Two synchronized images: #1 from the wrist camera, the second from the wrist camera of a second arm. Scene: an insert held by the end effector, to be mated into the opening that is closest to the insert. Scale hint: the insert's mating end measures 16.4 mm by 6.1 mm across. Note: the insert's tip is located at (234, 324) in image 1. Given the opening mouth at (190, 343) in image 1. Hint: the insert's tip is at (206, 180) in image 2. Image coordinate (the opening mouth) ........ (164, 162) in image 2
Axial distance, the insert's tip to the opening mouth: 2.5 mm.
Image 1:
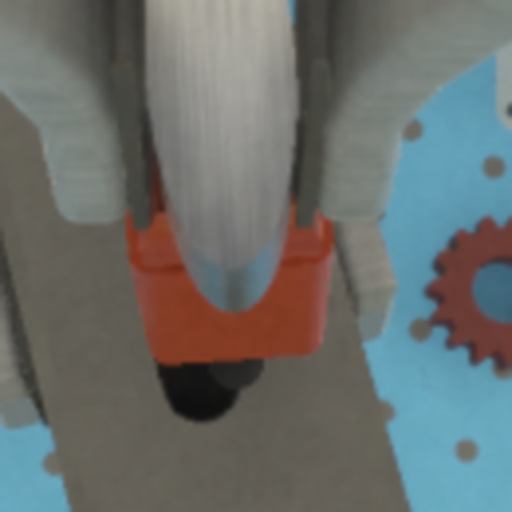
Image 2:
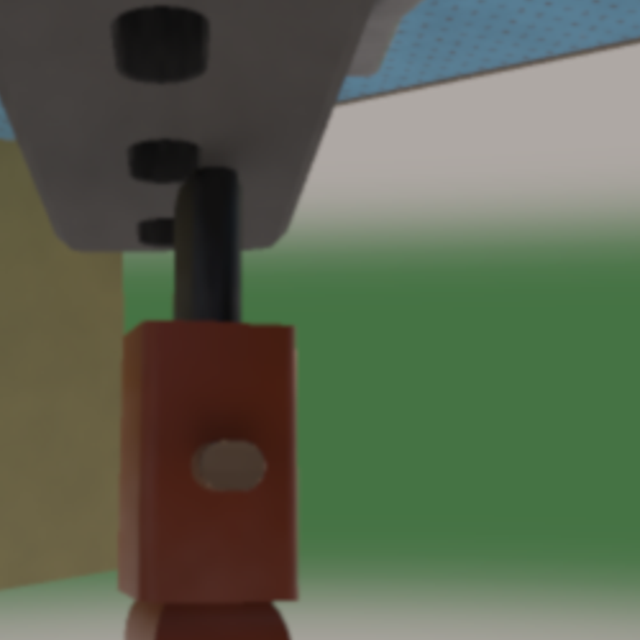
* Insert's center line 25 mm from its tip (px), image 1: (230, 256)
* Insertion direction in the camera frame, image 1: [0.00, 0.24, 0.97]
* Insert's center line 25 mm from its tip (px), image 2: (205, 382)
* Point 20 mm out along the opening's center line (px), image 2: (166, 320)
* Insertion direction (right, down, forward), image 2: [-0.01, -0.97, 0.26]
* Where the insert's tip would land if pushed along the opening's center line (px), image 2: (206, 161)
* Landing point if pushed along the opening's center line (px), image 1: (234, 331)
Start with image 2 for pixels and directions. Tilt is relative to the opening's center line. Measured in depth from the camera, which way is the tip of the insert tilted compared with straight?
Toward the camera
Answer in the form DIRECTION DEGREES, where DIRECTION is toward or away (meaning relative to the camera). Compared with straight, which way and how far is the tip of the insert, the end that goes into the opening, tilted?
toward 2
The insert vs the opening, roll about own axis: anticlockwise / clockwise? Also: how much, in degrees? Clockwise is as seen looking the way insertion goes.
11° clockwise
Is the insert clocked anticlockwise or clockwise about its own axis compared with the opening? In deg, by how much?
11° clockwise
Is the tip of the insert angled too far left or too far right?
Too far right
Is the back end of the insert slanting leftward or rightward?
It slants leftward.
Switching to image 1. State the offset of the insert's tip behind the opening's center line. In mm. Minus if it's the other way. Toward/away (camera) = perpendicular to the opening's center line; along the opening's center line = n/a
1.3
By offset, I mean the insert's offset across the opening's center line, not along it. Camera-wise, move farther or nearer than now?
Nearer
